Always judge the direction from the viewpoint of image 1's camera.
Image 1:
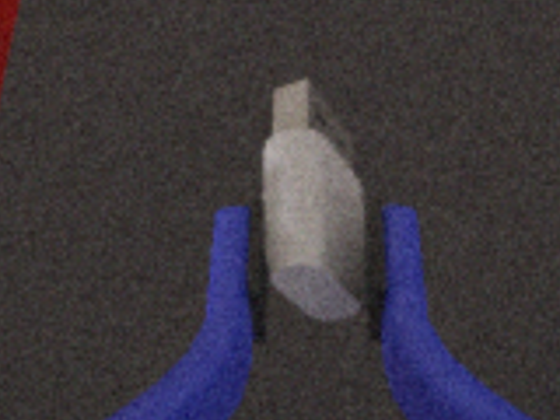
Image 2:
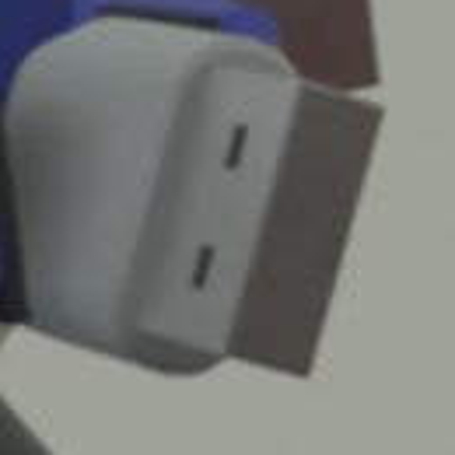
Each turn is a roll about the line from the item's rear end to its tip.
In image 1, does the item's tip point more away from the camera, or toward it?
Away
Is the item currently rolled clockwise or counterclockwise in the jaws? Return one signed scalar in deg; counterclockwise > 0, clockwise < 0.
26
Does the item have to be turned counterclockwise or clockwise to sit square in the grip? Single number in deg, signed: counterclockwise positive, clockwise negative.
-26
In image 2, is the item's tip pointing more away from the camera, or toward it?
Toward
